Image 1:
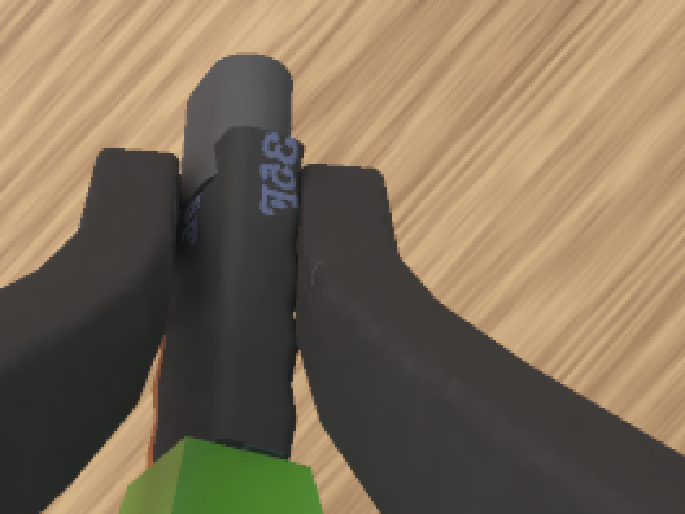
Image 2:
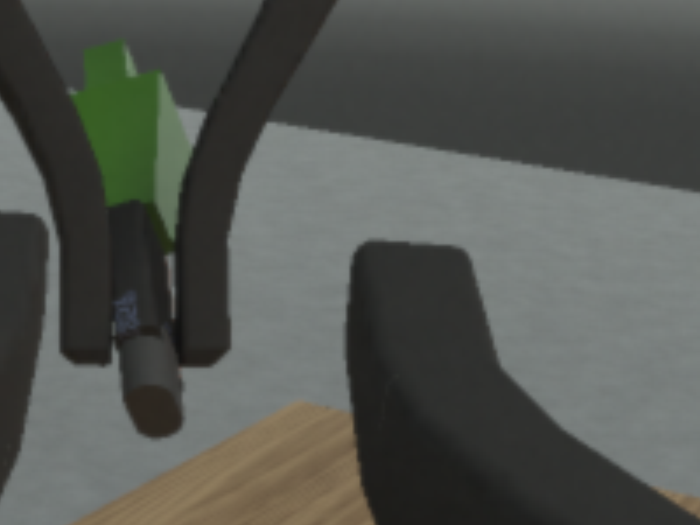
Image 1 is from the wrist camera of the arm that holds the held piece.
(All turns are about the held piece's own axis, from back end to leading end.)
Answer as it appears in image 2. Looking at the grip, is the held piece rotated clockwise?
no

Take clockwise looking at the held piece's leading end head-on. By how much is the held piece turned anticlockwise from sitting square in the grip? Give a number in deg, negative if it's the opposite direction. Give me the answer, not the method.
+21

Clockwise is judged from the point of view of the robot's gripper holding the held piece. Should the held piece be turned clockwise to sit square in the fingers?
no

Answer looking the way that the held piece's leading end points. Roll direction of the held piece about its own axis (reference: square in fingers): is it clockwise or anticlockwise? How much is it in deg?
clockwise, 21°
